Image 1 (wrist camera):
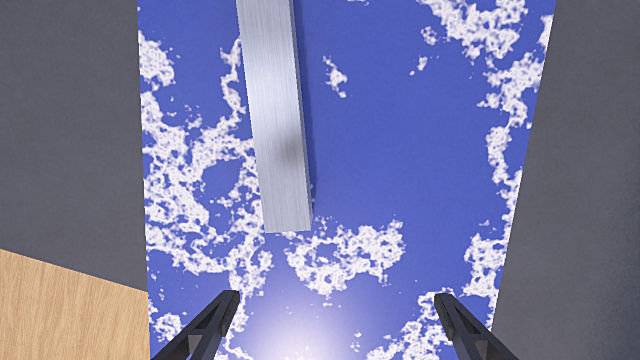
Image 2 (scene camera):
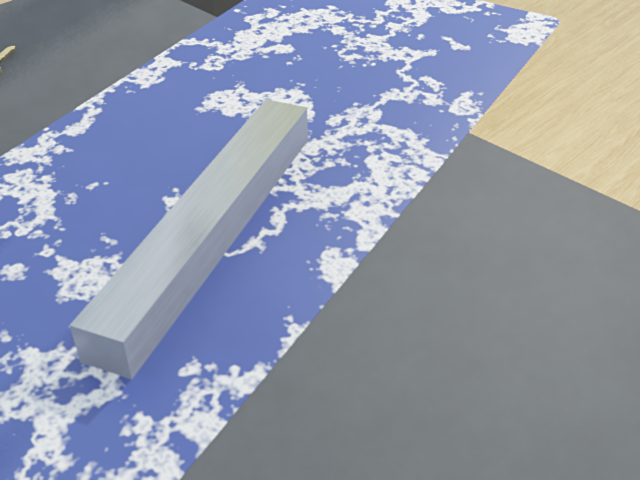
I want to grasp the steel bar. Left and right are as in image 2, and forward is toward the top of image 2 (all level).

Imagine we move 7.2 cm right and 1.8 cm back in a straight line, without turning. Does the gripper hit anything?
No.
